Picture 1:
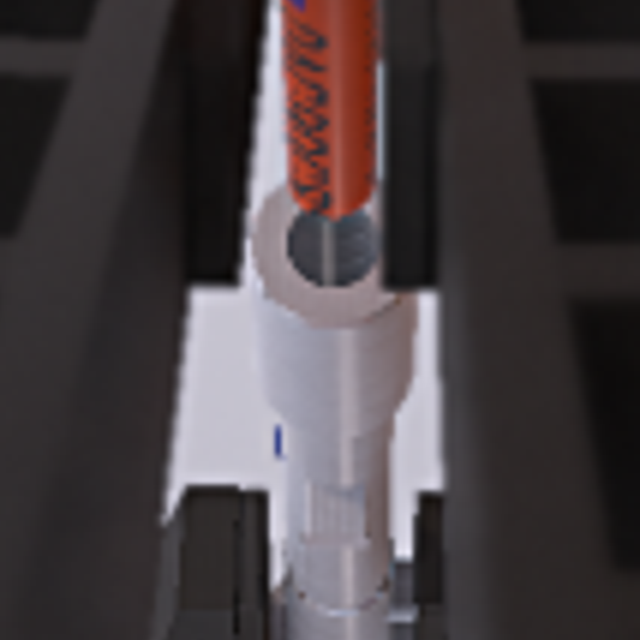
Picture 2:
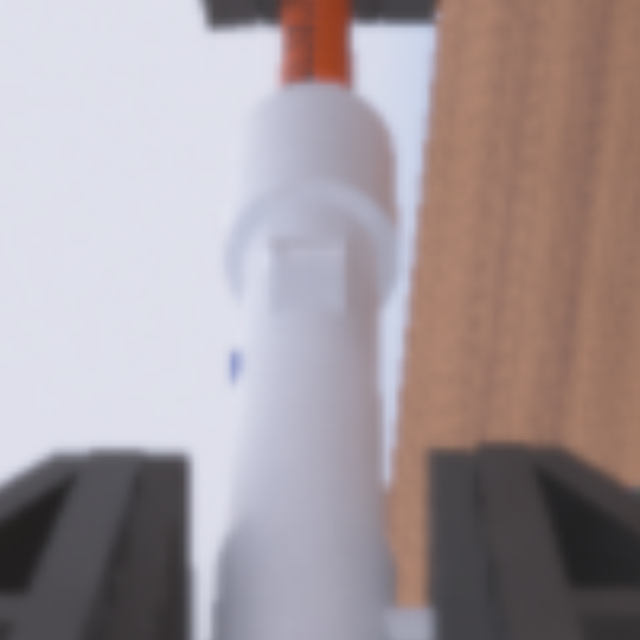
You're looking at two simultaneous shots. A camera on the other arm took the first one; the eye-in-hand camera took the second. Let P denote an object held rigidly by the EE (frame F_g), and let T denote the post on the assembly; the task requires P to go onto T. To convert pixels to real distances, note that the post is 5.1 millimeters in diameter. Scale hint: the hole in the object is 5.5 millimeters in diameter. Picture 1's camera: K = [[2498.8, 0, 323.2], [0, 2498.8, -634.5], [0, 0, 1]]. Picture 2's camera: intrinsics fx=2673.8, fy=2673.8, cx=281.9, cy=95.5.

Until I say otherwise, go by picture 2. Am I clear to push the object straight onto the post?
Yes. It's lined up and straight, so guide it straight on.
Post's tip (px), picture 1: (332, 175)
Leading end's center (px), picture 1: (333, 242)
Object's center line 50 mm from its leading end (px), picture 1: (339, 552)
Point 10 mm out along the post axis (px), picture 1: (333, 254)
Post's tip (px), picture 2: (315, 107)
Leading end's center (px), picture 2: (314, 155)
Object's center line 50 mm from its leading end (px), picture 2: (305, 566)
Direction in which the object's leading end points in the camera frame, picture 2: [0.02, -0.36, 0.93]
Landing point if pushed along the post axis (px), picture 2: (315, 107)
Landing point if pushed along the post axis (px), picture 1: (332, 175)
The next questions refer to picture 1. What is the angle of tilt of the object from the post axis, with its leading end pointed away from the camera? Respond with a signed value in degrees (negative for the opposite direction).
0.0
